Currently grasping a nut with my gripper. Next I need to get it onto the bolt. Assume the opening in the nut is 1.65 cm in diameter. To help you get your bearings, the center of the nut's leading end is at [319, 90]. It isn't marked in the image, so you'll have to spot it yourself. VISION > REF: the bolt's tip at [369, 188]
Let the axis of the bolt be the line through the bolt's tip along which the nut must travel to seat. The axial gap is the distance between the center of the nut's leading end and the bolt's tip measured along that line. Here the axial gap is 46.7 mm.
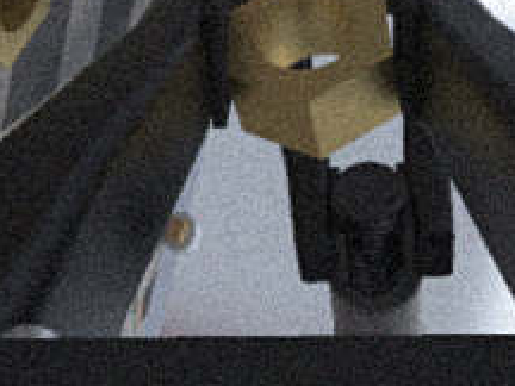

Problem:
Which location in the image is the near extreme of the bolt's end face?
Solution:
[372, 216]
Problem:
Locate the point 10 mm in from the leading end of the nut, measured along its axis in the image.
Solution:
[310, 47]
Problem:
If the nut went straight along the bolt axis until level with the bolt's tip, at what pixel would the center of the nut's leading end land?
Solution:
[337, 246]
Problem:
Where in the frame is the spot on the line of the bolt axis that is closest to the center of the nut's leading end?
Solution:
[358, 30]
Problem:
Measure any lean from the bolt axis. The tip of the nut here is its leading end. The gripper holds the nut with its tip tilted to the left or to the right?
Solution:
The tip is tilted to the right.
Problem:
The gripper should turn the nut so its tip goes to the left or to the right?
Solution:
So the tip goes to the left.
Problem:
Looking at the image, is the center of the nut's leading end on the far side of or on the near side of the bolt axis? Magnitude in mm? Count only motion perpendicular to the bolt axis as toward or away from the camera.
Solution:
Near side, 13.8 mm
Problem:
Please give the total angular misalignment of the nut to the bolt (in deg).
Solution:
4.1°
